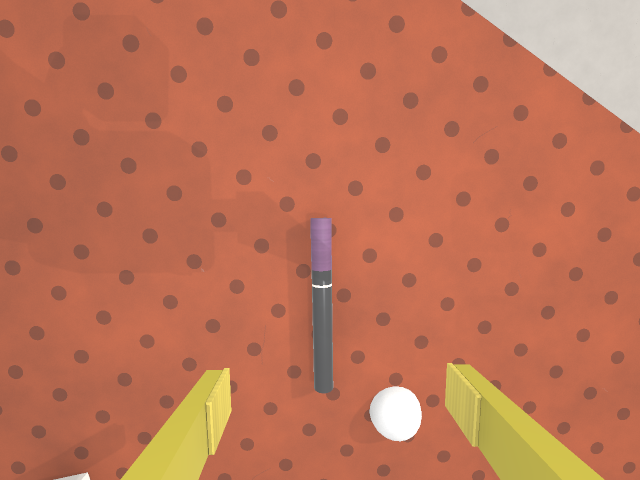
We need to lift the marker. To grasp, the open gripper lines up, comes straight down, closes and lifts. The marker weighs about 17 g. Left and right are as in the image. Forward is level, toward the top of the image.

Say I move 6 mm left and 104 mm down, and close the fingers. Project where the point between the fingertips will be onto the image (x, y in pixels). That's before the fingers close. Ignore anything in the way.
[318, 298]

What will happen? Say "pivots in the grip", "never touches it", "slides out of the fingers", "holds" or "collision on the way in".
never touches it
